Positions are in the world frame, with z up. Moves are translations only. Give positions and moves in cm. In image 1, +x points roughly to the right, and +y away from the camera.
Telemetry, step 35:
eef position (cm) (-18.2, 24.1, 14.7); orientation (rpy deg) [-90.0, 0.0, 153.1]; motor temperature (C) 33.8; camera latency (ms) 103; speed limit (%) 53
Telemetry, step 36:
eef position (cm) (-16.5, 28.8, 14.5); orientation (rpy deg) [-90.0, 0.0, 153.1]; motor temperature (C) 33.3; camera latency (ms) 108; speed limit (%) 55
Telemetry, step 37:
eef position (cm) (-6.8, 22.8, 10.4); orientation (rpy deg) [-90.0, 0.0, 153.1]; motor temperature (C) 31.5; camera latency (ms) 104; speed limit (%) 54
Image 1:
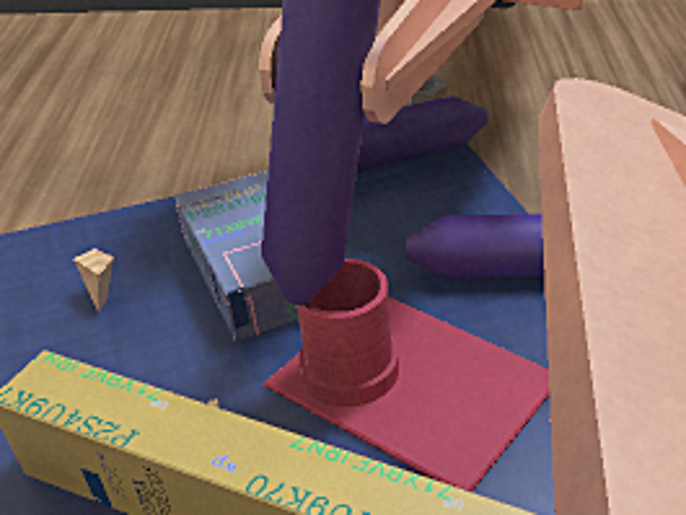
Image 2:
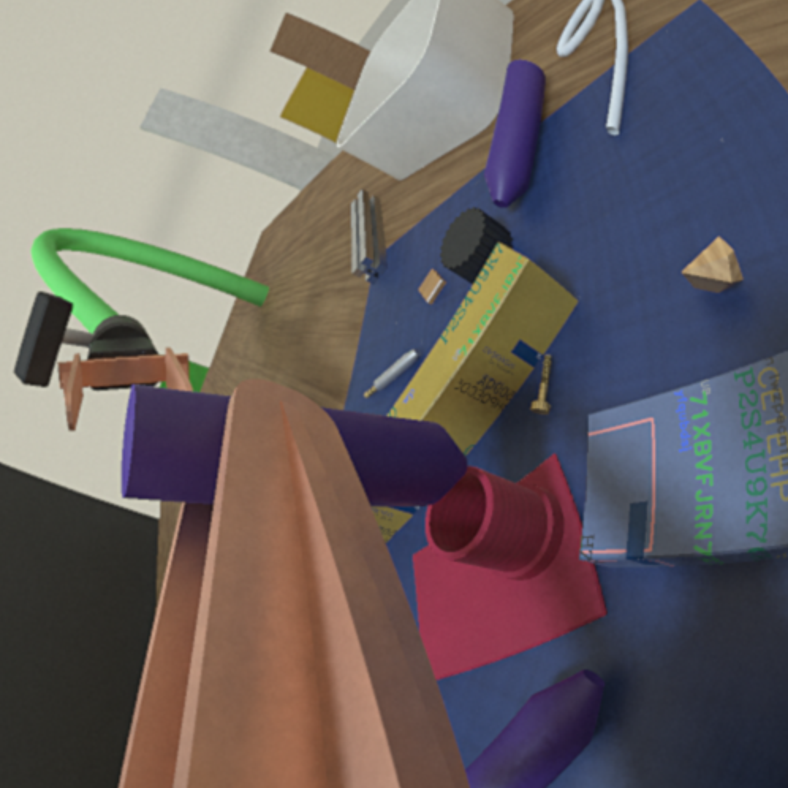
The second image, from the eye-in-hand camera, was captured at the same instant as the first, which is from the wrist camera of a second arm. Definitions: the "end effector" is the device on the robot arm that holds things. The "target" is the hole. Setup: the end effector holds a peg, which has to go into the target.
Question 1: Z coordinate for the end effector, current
10.4
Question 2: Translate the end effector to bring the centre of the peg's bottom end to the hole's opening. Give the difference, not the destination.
(1.3, 0.5, -0.1)
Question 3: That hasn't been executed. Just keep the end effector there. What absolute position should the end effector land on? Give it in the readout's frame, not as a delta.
(-6.8, 22.8, 10.4)
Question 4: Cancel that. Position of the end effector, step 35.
(-18.2, 24.1, 14.7)
